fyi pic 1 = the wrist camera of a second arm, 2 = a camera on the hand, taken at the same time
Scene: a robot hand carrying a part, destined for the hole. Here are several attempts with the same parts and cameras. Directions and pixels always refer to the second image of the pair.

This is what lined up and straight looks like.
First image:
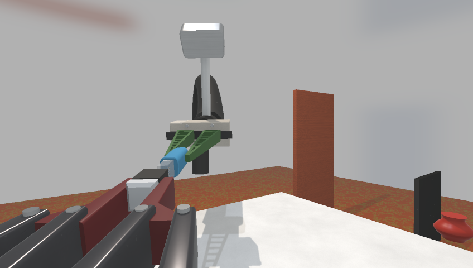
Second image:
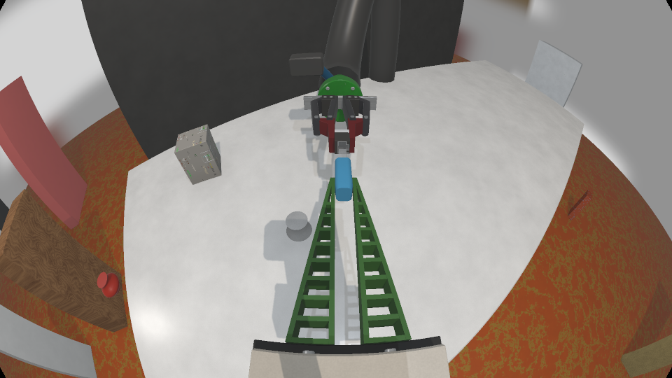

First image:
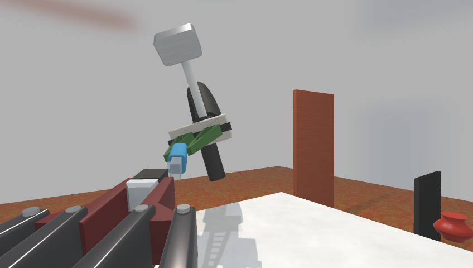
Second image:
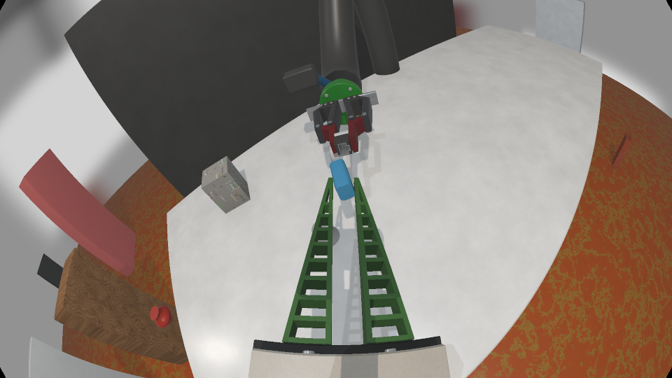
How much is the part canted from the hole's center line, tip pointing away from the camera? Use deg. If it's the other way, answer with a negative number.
+6
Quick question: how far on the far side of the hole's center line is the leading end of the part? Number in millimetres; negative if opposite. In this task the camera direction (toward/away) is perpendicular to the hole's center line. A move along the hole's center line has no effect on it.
+1.5
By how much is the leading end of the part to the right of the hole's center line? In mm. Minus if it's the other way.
-6.9
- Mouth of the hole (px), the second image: (343, 149)
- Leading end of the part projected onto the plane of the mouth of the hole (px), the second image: (336, 150)
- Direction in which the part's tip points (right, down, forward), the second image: [-0.13, -0.56, 0.81]
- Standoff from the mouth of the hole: 14.2 mm
